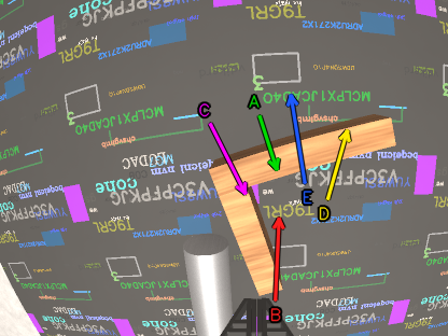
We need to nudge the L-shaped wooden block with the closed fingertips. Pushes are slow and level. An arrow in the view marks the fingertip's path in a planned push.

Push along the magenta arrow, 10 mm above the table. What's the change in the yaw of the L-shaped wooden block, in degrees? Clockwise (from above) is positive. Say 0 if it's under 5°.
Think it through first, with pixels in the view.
The push goes from (210, 124) to (245, 192).
In the view, it goes mostly down.
The center of mass is at (281, 188).
The push's line passes left of the center of mass.
Pushing down, left of the center of mass, turns it counterclockwise.
Answer: -23
